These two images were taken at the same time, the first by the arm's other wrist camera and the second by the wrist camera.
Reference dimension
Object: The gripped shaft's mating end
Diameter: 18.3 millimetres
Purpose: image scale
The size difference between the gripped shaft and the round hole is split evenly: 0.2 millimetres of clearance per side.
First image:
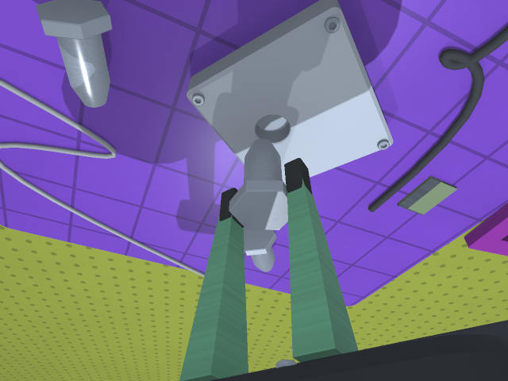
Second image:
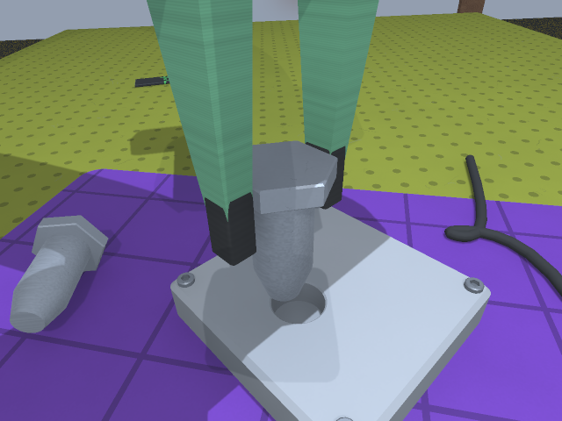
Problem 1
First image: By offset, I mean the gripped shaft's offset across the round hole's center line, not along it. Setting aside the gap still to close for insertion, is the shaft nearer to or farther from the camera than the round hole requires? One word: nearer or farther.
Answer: farther
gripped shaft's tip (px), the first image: (262, 146)
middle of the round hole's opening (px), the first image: (272, 130)
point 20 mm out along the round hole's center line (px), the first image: (273, 154)
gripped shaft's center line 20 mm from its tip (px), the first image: (262, 172)
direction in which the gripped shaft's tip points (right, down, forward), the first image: [0.00, -0.72, 0.69]
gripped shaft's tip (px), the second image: (283, 288)
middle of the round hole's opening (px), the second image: (298, 300)
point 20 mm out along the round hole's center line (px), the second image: (297, 257)
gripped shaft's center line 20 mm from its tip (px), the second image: (282, 239)
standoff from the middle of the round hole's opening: 1.04 cm
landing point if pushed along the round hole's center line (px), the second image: (284, 310)
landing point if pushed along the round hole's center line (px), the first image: (262, 134)
